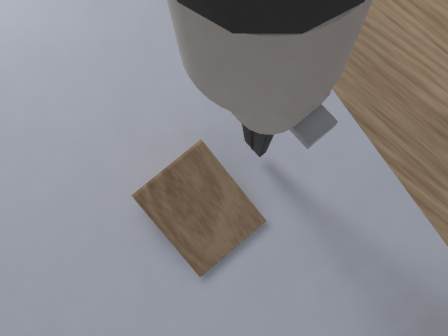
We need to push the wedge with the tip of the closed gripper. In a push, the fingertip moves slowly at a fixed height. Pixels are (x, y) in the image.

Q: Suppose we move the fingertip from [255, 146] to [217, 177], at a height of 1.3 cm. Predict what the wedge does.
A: It slides along with almost no turn.
